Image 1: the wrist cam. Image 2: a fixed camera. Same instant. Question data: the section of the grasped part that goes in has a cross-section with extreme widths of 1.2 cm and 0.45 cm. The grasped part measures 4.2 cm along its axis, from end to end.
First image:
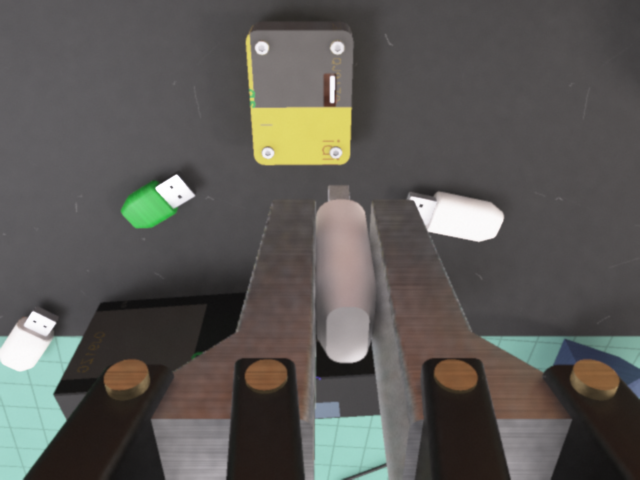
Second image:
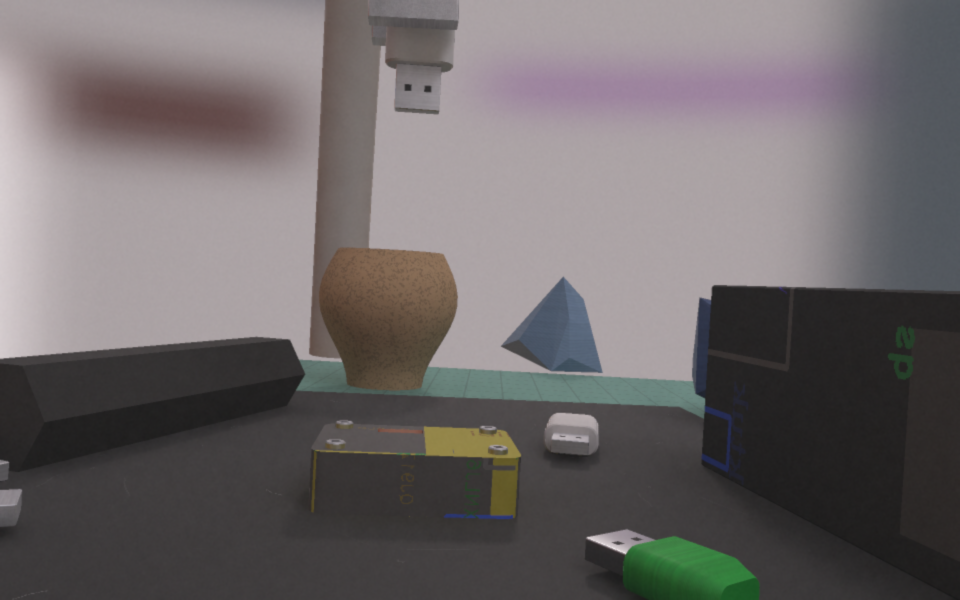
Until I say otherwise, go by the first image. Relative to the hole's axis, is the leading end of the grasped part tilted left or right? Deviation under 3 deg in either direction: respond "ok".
ok

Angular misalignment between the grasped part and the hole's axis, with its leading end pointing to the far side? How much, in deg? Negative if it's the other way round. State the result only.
0

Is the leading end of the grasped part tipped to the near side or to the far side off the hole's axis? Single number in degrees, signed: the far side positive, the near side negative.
0
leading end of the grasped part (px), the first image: [338, 208]
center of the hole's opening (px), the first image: [329, 90]
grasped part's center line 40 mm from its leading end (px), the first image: [346, 325]
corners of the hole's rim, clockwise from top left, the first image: [323, 73], [336, 73], [336, 106], [323, 106]
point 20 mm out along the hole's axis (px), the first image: [331, 109]
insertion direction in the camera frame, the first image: [-0.01, -0.55, 0.84]
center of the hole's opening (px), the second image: [400, 431]
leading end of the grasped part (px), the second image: [416, 111]
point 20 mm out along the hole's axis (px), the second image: [404, 357]
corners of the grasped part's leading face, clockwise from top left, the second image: [394, 108], [439, 111], [438, 114], [394, 111]
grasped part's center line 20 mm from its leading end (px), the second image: [420, 36]
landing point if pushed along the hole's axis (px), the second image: [400, 431]
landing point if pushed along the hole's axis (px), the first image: [329, 90]

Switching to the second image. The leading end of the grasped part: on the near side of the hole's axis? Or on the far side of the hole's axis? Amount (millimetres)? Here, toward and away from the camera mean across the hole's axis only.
0.0 mm
